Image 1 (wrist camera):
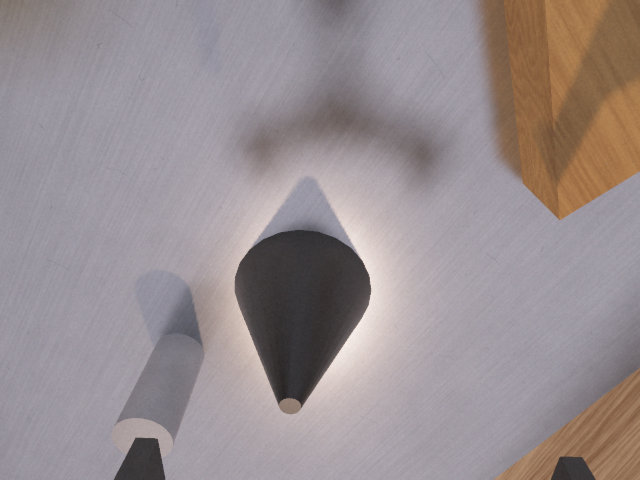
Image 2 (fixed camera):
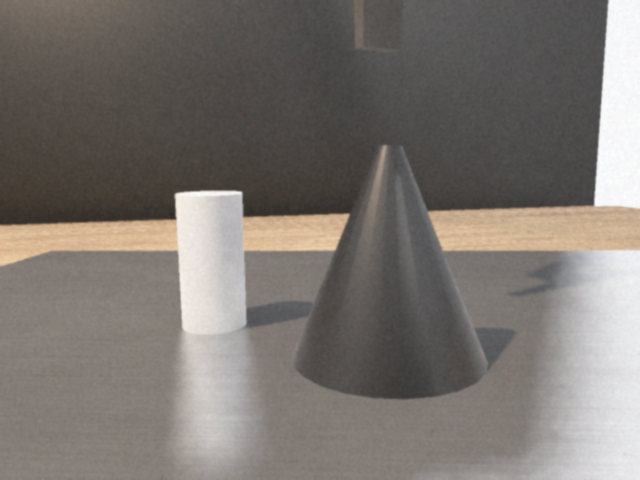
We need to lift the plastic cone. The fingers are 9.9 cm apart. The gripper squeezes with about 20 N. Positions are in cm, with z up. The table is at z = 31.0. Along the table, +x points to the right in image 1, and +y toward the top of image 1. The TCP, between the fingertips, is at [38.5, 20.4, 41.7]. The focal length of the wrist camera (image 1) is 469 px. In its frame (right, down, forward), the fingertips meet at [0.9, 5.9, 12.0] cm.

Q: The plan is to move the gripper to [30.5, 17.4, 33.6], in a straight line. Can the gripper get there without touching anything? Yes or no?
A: No

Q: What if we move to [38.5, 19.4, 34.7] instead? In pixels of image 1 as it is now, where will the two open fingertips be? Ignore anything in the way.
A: [223, 324] and [472, 334]

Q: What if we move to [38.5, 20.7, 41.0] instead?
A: [168, 433] and [542, 450]

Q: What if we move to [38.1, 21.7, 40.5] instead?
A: [155, 390] and [528, 406]

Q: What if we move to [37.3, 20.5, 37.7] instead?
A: [165, 353] and [463, 366]
